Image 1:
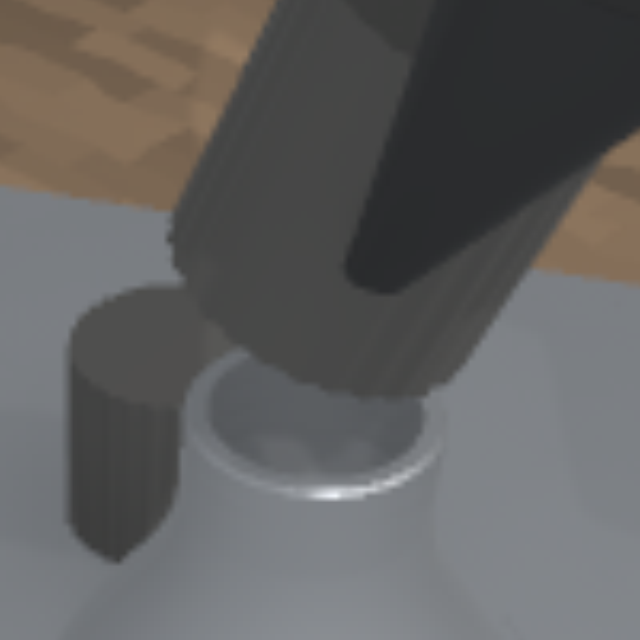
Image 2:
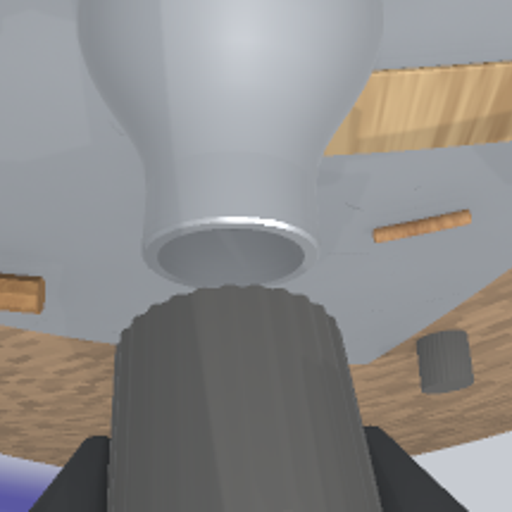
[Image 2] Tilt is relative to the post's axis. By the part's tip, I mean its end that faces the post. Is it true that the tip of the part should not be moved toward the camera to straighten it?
No
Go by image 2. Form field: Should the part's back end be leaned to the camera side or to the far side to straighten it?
The back end should be leaned 20° to the far side.
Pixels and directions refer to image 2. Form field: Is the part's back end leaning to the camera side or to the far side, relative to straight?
The back end leans 20° to the camera side.
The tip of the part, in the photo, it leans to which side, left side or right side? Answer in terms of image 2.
left
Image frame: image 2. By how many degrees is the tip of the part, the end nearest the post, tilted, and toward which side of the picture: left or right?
4° to the left
